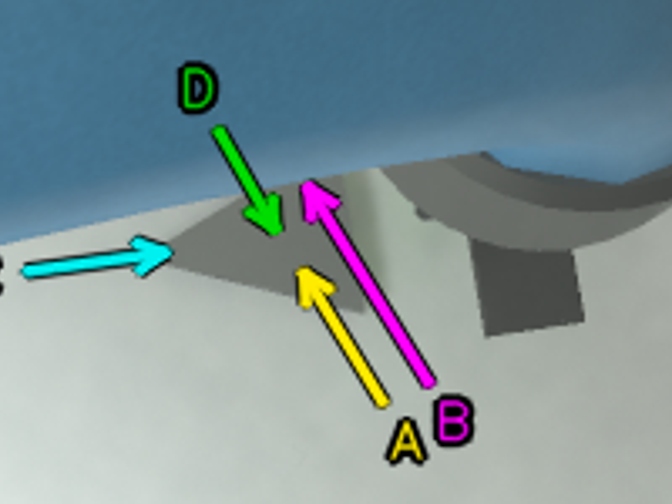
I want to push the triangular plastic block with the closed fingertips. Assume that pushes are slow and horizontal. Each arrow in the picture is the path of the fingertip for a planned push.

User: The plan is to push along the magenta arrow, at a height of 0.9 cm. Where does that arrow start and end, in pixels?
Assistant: From (428, 382) to (308, 187)

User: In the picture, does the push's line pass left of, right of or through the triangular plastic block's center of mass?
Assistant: Right of it

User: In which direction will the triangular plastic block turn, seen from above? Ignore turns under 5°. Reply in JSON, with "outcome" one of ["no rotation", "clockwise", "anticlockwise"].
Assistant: {"outcome": "anticlockwise"}
